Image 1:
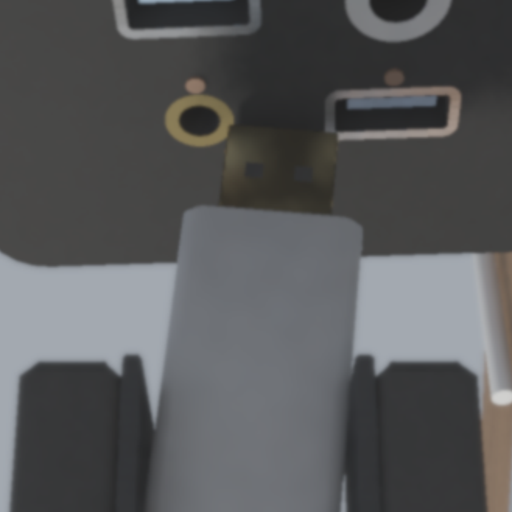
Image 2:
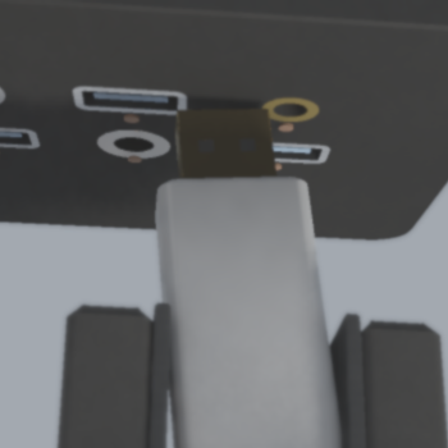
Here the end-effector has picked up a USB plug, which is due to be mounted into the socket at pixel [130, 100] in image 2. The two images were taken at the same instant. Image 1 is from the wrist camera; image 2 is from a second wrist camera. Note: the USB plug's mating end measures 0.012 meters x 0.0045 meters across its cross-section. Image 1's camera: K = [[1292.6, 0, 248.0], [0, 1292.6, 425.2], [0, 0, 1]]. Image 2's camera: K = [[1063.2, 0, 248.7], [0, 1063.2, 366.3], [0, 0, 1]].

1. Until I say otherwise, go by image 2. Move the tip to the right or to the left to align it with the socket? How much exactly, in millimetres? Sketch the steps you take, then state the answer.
Tip at [221, 118], socket at [130, 100]
Gap along the axis ≈ 2.1 mm
Pushed straight in, it lands at [221, 102]
Its miss has a component of 91.3 px to the right
Scale that way ≈ 7.65 px/mm
Offset = 91.3 / 7.65 = 11.9 mm
Answer: left, 11.9 mm

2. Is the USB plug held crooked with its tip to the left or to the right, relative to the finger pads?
left

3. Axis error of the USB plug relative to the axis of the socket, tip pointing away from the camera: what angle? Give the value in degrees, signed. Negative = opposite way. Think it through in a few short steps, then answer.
If it were straight, the USB plug would be seen about 67° from end-on
It's seen about 56° from end-on
Its rear end leans 67 - 56 = 11° nearer to the camera, so its tip points further from the camera
Answer: +11

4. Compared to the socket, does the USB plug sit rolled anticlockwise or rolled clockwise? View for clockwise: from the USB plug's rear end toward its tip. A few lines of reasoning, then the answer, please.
Across its tip, its midline runs from [175, 118] to [266, 117]
Matched to the socket, that would run from [175, 120] to [266, 116]
So it's rolled about 3° clockwise
Answer: clockwise

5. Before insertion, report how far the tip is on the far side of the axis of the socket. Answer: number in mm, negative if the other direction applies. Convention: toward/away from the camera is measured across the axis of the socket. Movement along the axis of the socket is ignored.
-1.2

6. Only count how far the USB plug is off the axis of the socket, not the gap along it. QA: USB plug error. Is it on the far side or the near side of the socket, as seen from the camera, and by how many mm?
Near side, 1.2 mm
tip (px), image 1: [283, 138]
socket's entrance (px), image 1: [391, 113]
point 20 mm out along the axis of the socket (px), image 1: [404, 252]
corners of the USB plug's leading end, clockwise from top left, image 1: [228, 122], [339, 131], [336, 154], [229, 146]
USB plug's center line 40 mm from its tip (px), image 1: [246, 482]
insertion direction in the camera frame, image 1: [0.00, -0.83, 0.55]
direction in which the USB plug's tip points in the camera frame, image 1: [0.10, -0.93, 0.36]
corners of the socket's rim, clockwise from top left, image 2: [81, 89], [178, 95], [178, 111], [83, 105]
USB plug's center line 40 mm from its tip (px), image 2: [252, 406]
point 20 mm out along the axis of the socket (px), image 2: [123, 247]
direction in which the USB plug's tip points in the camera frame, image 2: [-0.10, -0.93, 0.36]
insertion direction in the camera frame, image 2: [0.03, -0.98, 0.17]
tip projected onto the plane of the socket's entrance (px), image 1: [283, 124]
